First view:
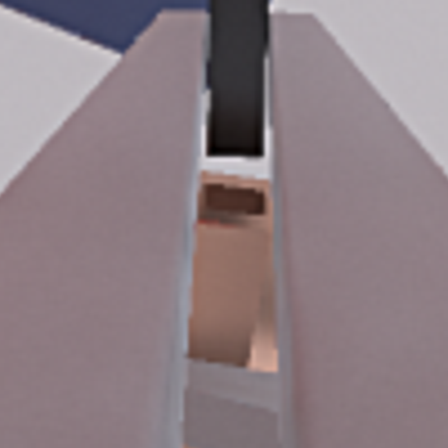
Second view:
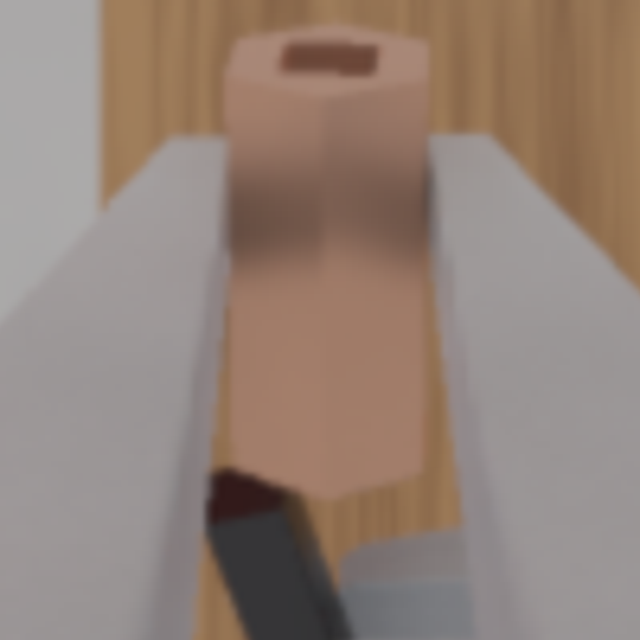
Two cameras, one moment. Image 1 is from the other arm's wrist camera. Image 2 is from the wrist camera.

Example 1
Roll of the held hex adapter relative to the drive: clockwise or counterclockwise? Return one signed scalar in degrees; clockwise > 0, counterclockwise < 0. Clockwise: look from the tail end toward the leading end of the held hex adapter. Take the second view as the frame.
-1
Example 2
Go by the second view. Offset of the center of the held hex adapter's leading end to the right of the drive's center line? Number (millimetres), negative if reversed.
7.0
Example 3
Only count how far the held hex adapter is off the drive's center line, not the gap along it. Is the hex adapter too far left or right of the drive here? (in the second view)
right
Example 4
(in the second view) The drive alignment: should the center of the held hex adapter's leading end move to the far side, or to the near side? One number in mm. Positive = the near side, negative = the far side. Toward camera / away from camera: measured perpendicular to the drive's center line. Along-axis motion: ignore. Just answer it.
-2.1
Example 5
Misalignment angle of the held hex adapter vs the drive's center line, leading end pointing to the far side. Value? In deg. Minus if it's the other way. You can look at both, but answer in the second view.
-3
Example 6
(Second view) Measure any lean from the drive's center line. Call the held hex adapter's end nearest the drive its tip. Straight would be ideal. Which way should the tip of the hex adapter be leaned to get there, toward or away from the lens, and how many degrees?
Away from the lens, 3°
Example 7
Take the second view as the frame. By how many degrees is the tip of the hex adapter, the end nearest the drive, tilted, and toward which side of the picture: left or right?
17° to the left
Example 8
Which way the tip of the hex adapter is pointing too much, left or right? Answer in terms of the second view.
It points too much to the left.
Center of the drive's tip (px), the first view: [236, 140]
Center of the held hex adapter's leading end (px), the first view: [235, 199]
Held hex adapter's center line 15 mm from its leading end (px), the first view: [213, 324]
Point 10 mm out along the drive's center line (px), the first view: [234, 210]
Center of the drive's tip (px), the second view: [244, 490]
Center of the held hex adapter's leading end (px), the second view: [331, 446]
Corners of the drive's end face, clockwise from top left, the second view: [208, 471], [289, 454], [282, 510], [199, 527]
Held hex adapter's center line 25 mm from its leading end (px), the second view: [329, 122]
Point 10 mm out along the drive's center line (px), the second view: [203, 381]
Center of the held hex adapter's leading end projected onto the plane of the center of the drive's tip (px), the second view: [340, 471]
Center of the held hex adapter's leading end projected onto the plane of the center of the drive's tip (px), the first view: [235, 181]
